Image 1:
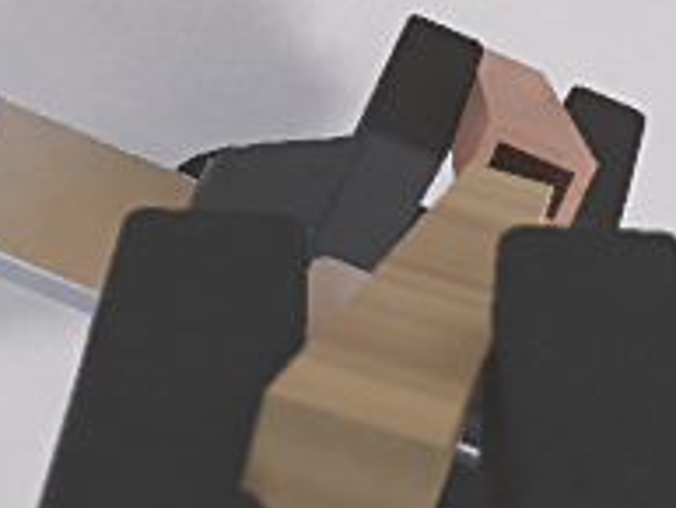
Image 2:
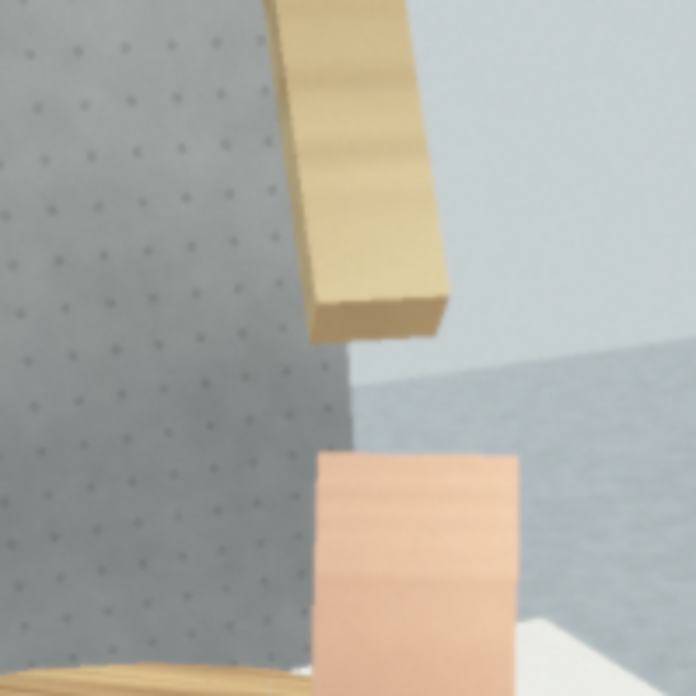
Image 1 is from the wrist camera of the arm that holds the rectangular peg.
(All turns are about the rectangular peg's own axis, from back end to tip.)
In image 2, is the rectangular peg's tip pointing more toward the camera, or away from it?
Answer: toward
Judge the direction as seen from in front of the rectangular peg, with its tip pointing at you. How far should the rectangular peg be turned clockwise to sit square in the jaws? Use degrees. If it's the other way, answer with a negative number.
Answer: 12
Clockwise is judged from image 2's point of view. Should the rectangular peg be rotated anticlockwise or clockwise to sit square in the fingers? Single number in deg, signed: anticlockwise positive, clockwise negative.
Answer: -12
